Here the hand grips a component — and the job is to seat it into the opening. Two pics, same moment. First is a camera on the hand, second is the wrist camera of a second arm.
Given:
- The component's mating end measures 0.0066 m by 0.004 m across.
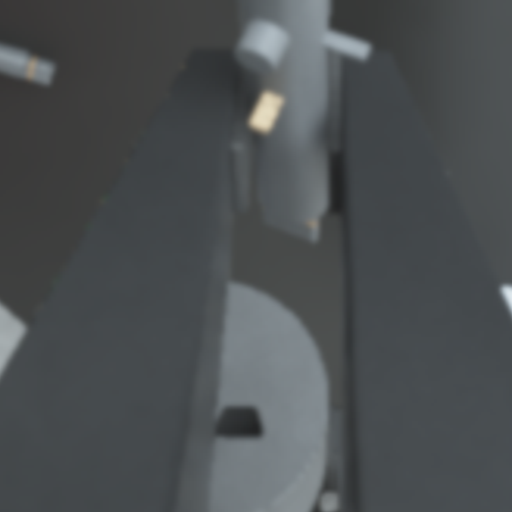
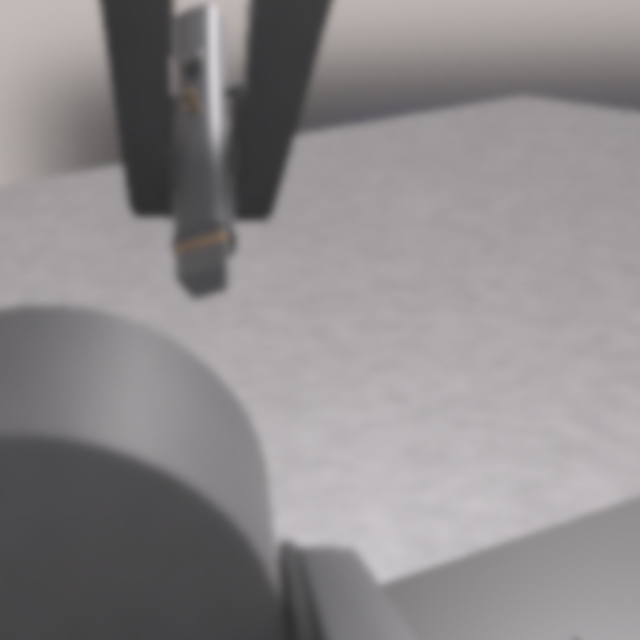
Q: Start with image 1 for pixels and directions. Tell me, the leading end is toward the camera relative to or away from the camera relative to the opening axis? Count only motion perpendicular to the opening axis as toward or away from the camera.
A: Away
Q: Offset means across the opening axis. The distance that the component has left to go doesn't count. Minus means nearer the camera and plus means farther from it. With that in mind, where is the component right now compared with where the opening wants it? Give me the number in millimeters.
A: +3.8 mm
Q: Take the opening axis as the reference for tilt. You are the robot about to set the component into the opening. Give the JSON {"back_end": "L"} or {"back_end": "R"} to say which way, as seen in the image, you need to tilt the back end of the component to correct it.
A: {"back_end": "R"}
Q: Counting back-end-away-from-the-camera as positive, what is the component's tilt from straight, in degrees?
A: -10 degrees
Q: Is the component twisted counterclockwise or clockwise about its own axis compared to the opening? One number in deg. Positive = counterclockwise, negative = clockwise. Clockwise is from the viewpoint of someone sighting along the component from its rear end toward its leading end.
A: -21
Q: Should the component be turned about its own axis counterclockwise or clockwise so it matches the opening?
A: Counterclockwise
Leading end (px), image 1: (295, 217)
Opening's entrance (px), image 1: (239, 421)
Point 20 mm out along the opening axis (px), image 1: (232, 363)
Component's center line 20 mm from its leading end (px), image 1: (291, 146)
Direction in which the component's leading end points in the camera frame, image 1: [0.02, 0.50, 0.86]
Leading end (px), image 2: (205, 283)
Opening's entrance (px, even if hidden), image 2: (124, 467)
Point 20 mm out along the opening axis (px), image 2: (130, 361)
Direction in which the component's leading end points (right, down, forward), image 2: [-0.05, 0.71, -0.70]
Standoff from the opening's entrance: 49.5 mm
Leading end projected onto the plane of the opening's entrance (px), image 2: (216, 516)
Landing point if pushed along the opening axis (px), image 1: (297, 391)
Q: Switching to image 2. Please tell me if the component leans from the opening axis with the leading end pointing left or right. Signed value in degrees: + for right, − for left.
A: 0
